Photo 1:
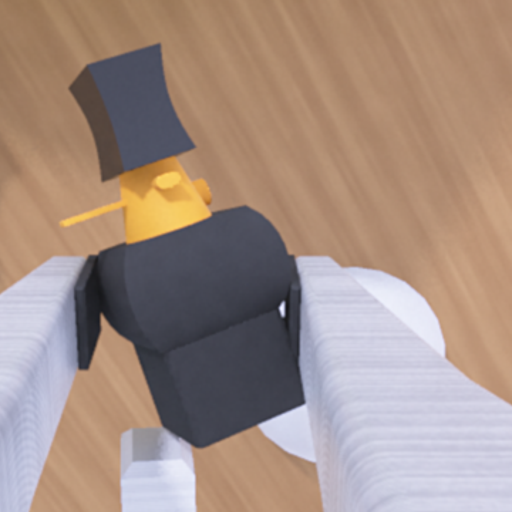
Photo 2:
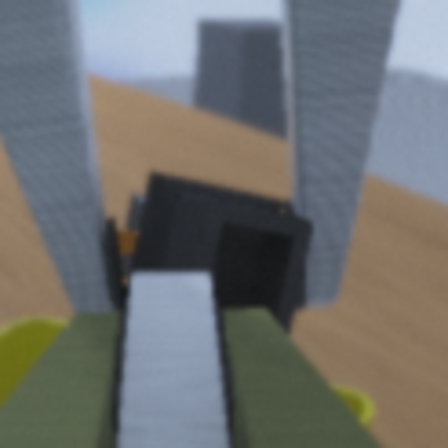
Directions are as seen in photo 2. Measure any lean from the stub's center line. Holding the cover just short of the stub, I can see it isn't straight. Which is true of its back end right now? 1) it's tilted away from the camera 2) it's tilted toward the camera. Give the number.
1
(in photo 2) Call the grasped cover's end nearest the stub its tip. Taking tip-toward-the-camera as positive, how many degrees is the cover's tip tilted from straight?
11 degrees
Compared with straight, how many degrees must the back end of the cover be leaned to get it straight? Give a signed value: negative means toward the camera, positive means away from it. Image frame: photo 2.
-11°
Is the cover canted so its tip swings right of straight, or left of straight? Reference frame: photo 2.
Right
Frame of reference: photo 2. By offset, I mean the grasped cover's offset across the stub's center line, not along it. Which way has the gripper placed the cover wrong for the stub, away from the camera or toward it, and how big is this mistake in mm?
Toward the camera, 1.8 mm.
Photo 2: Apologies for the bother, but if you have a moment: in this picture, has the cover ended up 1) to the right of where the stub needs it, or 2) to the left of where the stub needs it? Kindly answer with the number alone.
1
